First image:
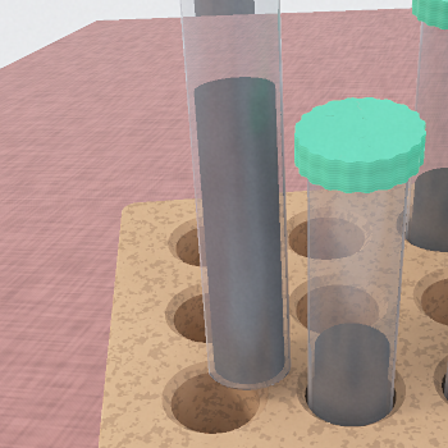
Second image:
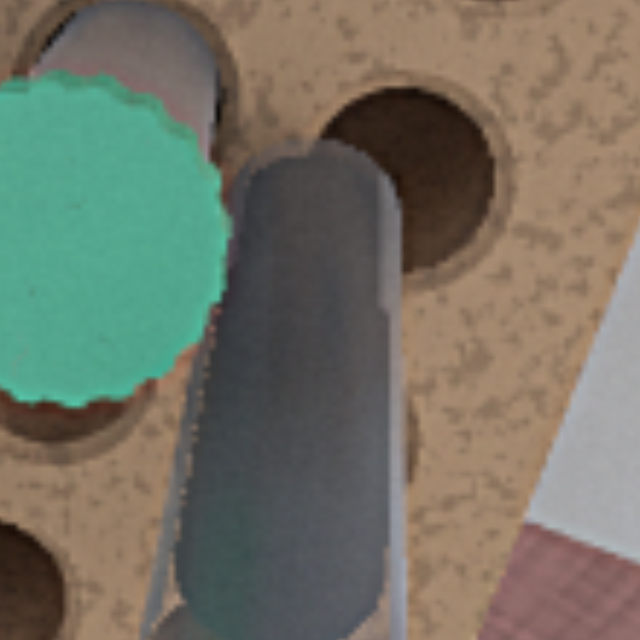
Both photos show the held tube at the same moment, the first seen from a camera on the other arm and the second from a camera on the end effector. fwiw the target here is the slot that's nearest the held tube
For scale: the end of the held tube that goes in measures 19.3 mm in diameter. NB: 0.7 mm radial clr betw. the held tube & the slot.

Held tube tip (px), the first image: (249, 370)
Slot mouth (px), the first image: (214, 395)
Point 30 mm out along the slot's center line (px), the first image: (205, 293)
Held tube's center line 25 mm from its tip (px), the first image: (244, 273)
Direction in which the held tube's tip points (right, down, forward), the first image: [0.09, 0.85, 0.52]
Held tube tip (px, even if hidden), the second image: (311, 217)
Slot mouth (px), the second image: (401, 185)
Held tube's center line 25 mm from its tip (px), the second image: (301, 323)
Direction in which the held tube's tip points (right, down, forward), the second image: [0.07, -0.50, 0.86]
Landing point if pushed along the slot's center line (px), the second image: (310, 214)
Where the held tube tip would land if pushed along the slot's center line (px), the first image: (249, 376)
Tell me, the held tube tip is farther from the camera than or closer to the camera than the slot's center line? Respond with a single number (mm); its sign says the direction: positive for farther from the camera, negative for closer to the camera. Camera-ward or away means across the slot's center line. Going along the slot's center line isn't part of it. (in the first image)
5.7
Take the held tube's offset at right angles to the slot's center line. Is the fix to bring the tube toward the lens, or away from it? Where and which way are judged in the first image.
Toward the lens, 5.7 mm.
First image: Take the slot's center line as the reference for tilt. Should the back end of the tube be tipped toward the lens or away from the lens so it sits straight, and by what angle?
Toward the lens, 11°
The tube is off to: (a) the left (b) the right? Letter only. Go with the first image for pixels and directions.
b
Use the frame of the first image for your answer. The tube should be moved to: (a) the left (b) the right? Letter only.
a
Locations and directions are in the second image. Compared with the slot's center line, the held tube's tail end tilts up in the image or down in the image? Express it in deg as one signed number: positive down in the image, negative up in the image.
11
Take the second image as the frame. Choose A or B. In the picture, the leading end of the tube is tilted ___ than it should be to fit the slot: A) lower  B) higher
B
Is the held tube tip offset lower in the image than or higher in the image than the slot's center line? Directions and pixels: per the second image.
Lower
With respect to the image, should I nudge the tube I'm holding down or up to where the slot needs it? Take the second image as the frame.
up
